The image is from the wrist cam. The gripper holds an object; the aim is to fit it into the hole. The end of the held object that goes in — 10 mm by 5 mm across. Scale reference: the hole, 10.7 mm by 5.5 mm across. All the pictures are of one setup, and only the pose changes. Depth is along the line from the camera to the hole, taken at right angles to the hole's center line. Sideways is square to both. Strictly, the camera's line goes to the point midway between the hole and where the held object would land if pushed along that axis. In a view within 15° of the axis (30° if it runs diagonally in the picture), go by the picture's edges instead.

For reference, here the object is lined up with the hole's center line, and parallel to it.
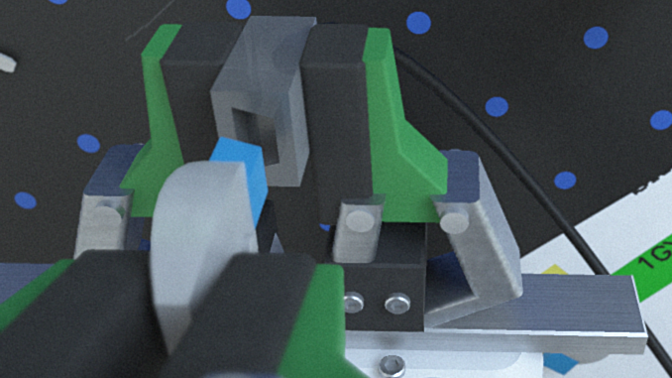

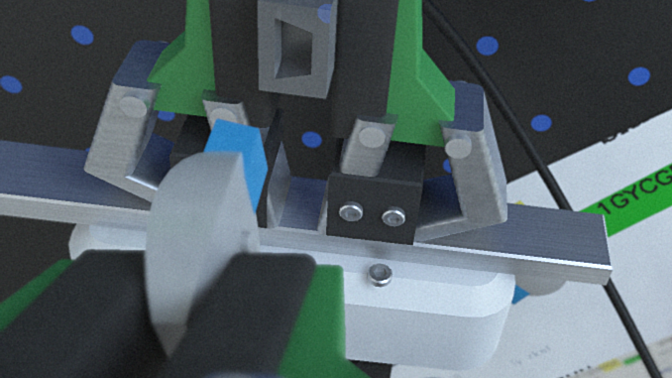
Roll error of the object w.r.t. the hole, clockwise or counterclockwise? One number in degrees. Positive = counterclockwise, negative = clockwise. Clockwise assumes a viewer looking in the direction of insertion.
7
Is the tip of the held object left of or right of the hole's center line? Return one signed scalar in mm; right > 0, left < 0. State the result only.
-2
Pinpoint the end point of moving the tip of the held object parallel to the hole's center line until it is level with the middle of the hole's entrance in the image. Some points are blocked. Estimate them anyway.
(277, 56)
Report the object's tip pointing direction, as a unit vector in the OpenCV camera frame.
[0.04, -0.70, 0.71]

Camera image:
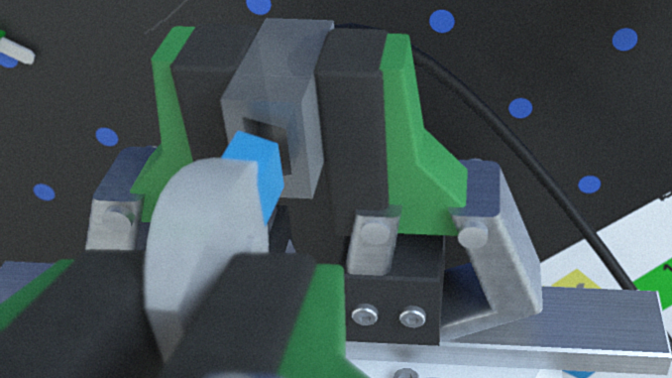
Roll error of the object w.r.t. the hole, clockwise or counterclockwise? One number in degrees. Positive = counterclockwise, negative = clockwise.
0
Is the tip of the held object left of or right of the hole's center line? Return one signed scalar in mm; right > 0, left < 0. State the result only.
0
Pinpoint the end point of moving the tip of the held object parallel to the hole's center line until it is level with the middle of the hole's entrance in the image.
(267, 151)
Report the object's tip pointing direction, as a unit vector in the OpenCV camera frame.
[0.13, -0.60, 0.79]

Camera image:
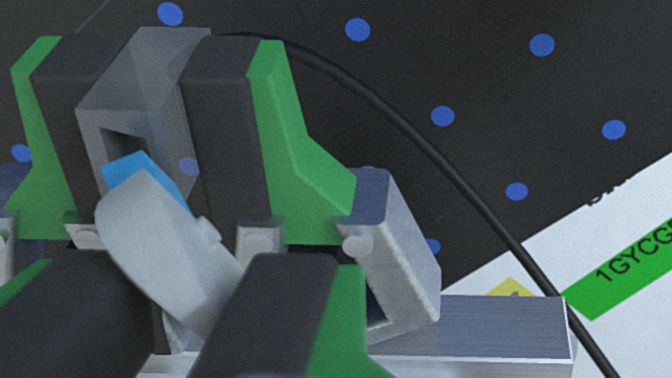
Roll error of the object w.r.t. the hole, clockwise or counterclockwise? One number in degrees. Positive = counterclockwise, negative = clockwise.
24
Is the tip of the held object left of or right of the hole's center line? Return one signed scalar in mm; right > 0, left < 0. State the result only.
2
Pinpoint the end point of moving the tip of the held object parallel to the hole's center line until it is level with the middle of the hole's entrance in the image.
(147, 166)
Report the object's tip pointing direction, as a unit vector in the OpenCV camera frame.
[-0.53, -0.52, 0.67]

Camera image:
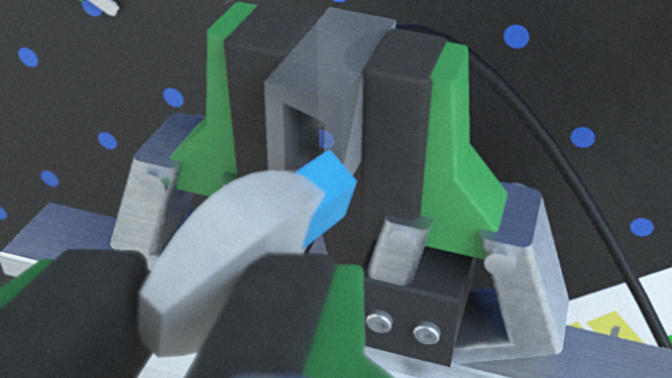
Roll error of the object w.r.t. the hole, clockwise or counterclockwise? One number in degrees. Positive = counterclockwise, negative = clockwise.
-16
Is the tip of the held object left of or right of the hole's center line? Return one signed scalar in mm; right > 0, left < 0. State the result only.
7
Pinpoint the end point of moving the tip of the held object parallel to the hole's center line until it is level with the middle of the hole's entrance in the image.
(346, 169)
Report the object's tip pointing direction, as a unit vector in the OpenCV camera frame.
[0.56, -0.46, 0.69]

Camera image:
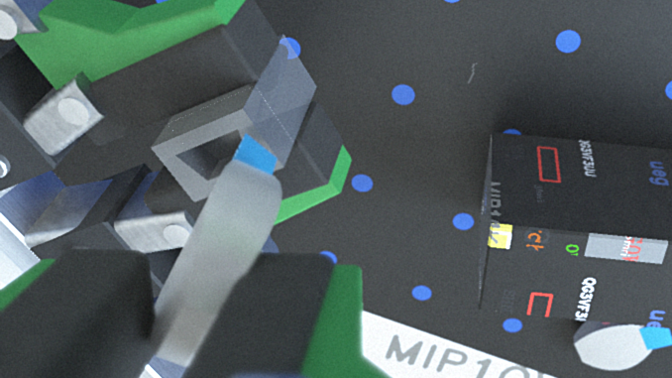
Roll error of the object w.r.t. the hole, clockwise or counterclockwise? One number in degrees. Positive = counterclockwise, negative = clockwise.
34
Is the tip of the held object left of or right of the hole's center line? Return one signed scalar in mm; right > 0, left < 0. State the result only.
4
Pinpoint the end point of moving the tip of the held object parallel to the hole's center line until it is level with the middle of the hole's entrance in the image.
(261, 143)
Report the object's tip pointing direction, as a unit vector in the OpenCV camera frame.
[0.02, -0.57, 0.82]

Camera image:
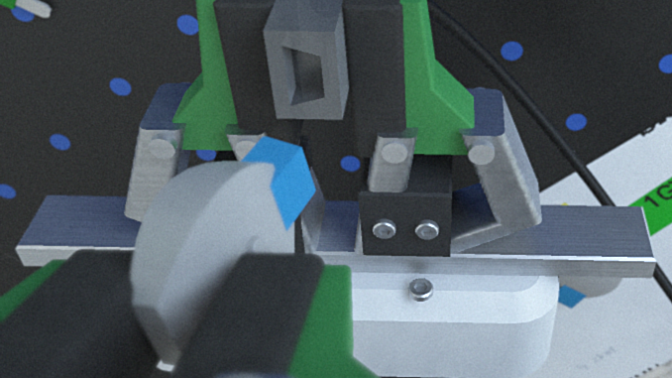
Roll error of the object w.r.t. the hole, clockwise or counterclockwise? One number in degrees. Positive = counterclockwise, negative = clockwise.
11
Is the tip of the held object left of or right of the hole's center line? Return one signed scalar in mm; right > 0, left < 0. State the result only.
2
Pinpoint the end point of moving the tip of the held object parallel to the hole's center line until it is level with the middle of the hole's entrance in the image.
(316, 78)
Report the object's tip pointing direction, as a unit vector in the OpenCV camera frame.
[0.31, -0.57, 0.76]

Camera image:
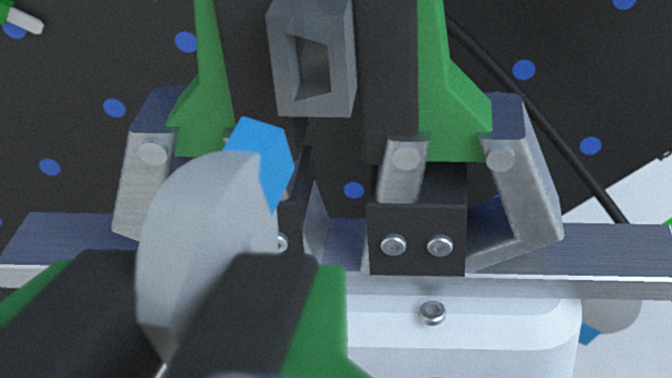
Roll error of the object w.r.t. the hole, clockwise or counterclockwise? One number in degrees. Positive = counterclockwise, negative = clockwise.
3
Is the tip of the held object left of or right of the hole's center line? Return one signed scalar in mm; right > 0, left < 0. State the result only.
-1
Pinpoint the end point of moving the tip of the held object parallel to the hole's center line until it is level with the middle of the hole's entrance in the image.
(290, 92)
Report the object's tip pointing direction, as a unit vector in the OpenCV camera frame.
[0.21, -0.71, 0.67]
